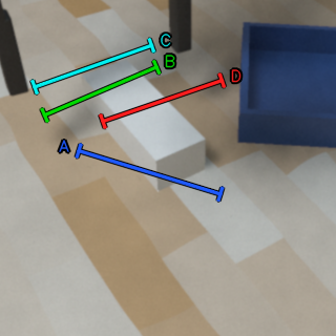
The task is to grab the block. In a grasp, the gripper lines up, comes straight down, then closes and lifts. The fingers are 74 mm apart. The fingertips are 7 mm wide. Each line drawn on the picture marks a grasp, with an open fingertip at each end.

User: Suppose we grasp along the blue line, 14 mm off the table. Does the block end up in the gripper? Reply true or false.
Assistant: false
